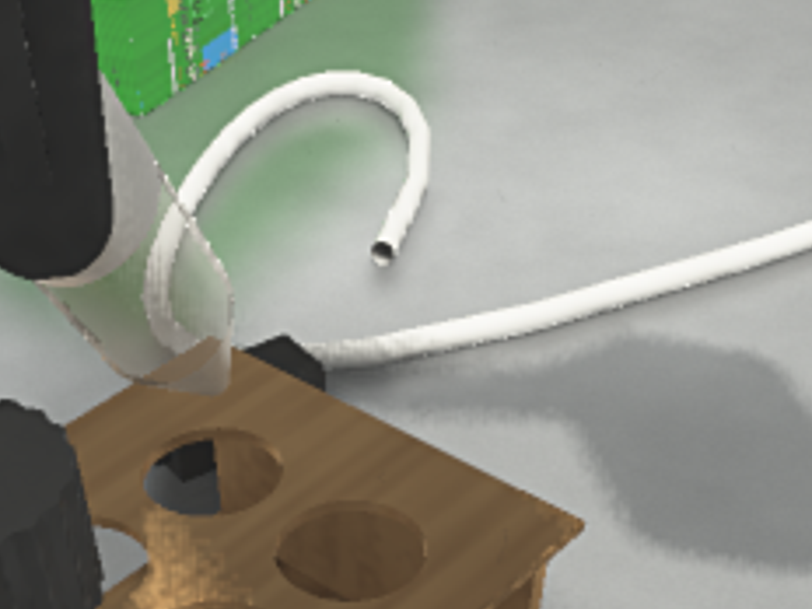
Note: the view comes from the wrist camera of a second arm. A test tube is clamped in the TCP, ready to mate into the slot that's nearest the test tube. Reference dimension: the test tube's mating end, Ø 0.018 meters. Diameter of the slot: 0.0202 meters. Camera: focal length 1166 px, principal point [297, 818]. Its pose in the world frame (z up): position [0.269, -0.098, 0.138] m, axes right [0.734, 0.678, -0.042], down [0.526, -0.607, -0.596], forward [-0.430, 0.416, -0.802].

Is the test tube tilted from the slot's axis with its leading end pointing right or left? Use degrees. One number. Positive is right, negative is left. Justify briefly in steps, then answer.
Leading end at [214, 380]
20 mm back along its center line: [151, 297]
If it were straight, that would be at [197, 231]
The difference has a component of 53.2 px left
At about 8.38 px/mm, that's 53.2 / 8.38 = 6.3 mm
Its rear end leans asin(6.3 / 20) = 18° that way, so its leading end points right
Final answer: 18
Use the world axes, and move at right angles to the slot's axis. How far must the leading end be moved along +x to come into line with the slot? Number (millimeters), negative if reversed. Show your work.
Move right ≈ -1.7 mm, along [0.65, 0.76, 0.00]
Move farther from the camera ≈ -2.4 mm, along [-0.76, 0.65, 0.00]
x: -1.7 × 0.65 + -2.4 × -0.76 = 0.7 mm
Final answer: 0.7
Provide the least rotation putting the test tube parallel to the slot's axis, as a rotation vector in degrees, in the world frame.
[-31, -7, 0]
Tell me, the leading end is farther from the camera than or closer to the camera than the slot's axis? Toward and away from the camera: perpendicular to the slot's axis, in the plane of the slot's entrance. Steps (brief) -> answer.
Leading end at [214, 380], slot at [212, 470]
Gap along the axis ≈ 12.5 mm
Pushed straight in, it lands at [222, 459]
Its miss has a component of 10.3 px farther from the camera
Scale that way ≈ 4.33 px/mm
Offset = 10.3 / 4.33 = 2.4 mm
Final answer: farther
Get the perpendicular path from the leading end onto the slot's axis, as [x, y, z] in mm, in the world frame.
[0.7, -2.8, 0.0]
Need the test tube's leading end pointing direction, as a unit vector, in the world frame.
[-0.11, 0.52, -0.85]
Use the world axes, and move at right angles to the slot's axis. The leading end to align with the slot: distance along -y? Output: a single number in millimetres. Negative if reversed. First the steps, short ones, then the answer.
Move right ≈ -1.7 mm, along [0.65, 0.76, 0.00]
Move farther from the camera ≈ -2.4 mm, along [-0.76, 0.65, 0.00]
y: -1.7 × 0.76 + -2.4 × 0.65 = -2.9 mm
Final answer: 2.9
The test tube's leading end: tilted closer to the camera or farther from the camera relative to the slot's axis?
farther
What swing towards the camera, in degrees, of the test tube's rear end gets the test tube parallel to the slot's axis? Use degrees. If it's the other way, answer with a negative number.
-26
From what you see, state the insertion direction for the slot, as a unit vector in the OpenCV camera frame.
[0.04, 0.60, 0.80]
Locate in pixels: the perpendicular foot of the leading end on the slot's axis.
[202, 392]
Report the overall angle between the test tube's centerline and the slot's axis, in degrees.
32 degrees
